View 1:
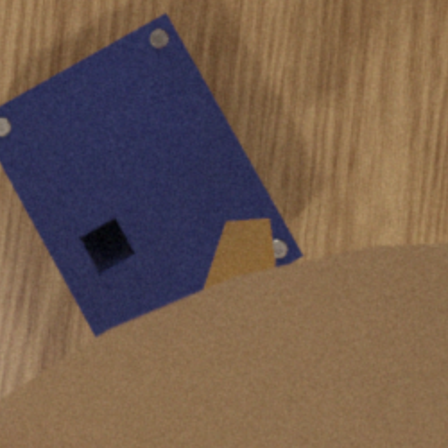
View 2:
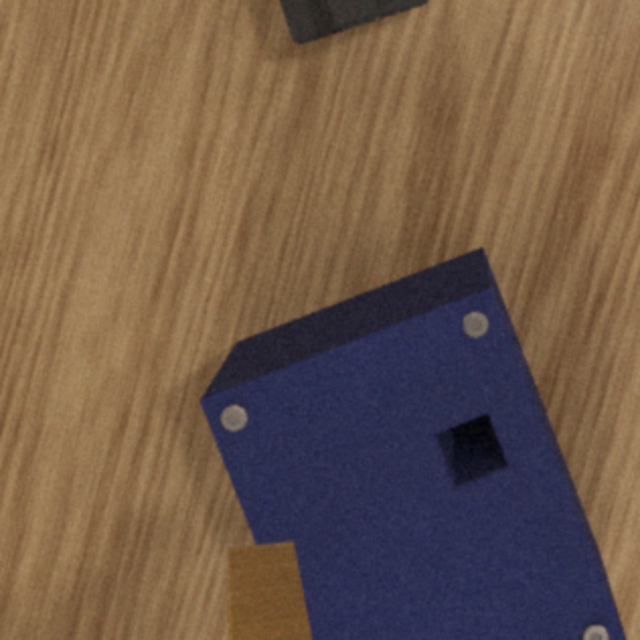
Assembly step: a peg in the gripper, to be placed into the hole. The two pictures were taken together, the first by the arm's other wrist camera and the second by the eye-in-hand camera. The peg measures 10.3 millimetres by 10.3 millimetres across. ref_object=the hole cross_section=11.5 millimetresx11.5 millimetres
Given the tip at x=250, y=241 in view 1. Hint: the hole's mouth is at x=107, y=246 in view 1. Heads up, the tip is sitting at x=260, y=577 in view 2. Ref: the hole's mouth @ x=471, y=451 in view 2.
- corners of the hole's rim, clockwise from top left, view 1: x=79, y=238, x=115, y=218, x=135, y=254, x=99, y=274
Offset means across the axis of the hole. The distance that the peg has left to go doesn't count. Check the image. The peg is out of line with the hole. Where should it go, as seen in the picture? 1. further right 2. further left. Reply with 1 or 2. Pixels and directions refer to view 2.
1
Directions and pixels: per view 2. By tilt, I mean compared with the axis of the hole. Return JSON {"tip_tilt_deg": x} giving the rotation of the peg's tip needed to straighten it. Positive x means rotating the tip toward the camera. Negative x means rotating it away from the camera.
{"tip_tilt_deg": 5.6}
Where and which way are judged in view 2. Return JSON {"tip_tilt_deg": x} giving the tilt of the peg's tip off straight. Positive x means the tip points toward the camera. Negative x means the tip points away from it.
{"tip_tilt_deg": -5.6}
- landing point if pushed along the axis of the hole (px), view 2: x=294, y=470
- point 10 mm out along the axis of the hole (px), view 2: x=473, y=474
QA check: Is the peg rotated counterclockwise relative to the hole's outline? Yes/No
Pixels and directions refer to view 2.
No
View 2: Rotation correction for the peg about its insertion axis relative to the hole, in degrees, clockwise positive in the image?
-21.9
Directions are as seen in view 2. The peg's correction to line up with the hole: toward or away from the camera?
Toward
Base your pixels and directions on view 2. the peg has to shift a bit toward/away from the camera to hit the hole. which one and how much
toward, 8.0 mm
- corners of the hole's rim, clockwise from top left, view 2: x=434, y=434, x=487, y=414, x=508, y=467, x=454, y=487
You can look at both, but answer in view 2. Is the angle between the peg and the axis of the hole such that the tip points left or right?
left
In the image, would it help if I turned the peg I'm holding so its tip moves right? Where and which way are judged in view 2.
Yes
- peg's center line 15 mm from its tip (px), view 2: x=265, y=626
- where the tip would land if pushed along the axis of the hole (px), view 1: x=229, y=215
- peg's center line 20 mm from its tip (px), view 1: x=244, y=268
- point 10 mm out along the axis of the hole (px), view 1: x=107, y=253
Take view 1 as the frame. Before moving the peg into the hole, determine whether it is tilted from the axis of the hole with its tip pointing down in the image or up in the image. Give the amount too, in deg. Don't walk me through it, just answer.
up, 5.8 degrees
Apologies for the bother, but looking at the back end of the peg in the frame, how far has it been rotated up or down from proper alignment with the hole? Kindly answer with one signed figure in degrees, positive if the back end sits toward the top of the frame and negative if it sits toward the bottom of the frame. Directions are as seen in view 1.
-5.8°
